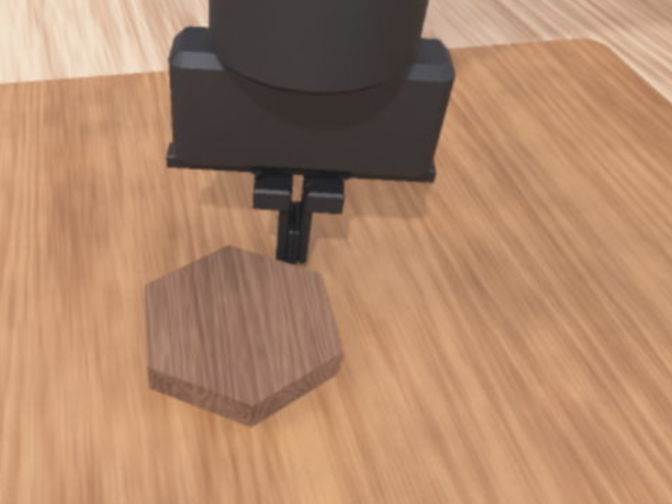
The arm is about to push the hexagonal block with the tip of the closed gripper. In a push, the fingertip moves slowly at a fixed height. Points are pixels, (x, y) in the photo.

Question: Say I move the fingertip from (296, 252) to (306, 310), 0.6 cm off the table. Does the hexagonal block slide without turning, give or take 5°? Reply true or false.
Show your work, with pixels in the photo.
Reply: In the photo, it goes mostly down.
The center of mass is at (239, 328).
The push's line passes right of the center of mass.
Pushing down, right of the center of mass, turns it clockwise.
Answer: false
